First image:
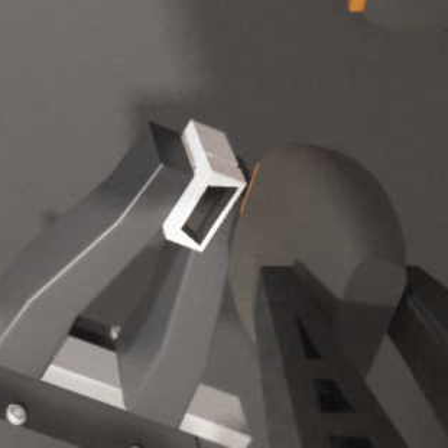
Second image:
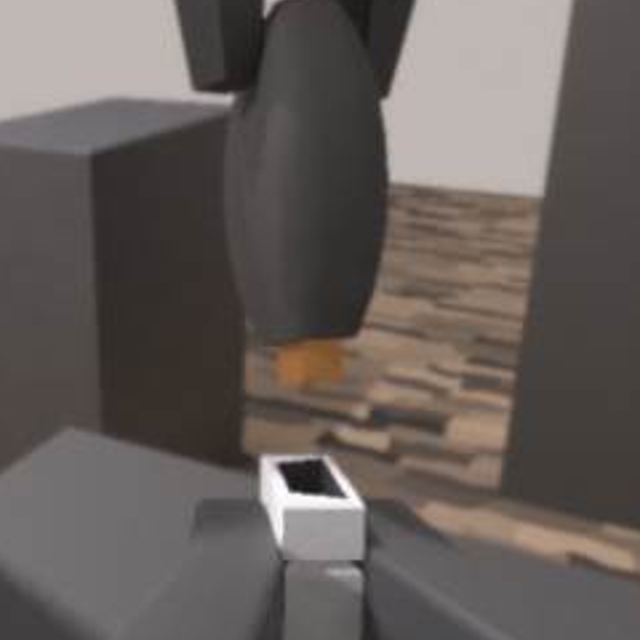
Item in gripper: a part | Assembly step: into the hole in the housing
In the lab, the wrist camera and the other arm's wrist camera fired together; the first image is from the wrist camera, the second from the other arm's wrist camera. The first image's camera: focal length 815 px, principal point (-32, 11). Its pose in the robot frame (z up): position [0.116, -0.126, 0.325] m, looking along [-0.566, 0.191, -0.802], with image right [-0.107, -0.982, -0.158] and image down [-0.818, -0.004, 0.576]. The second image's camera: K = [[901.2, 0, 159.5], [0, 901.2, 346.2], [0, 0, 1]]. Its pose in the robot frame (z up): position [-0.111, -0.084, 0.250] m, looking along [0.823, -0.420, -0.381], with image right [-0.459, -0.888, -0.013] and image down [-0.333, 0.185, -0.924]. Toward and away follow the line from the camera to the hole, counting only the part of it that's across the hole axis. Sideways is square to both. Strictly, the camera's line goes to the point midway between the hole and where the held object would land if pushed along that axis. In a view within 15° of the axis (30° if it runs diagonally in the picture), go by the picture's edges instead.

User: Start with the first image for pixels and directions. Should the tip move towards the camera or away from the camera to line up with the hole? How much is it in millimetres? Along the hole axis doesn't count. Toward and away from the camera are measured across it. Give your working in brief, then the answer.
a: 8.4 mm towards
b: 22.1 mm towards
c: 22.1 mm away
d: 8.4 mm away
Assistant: The first image: tip at (258, 190), hole at (206, 212)
The second image: tip at (308, 382), hole at (308, 477)
Let g be the gap along the axis, d the offset away from the first image's camera, and s the offset to the right in the first image
s ≈ 12.3 mm
In the first image it looks -1.5 mm out along the axis: 0.62 g + 0.79 d - 0.04 s = -1.5
In the second image it looks 12.8 mm out along the axis: 0.96 g - 0.15 d + 0.23 s = 12.8
Solving: g = 9.1 mm, d = -8.4 mm
Answer: d
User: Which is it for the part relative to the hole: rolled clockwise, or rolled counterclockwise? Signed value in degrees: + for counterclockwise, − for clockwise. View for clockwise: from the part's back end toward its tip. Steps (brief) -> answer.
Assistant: Across its tip, its midline runs from (247, 219) to (270, 159)
Matched to the hole, that would run from (243, 218) to (274, 161)
So it's rolled about 8° counterclockwise
Answer: 8
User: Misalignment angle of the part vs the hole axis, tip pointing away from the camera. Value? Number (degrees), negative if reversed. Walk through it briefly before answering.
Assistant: If it were straight, the part would be seen about 38° from end-on
It's seen about 29° from end-on
Its back end leans 38 - 29 = 9° towards the camera, so its tip points away from the camera
Answer: 9
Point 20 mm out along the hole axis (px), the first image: (227, 271)
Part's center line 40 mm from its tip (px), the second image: (291, 94)
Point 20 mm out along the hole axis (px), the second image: (312, 314)
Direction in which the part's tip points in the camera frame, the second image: [0.05, 1.00, -0.04]
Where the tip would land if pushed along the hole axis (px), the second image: (307, 447)
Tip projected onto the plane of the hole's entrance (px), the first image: (247, 166)
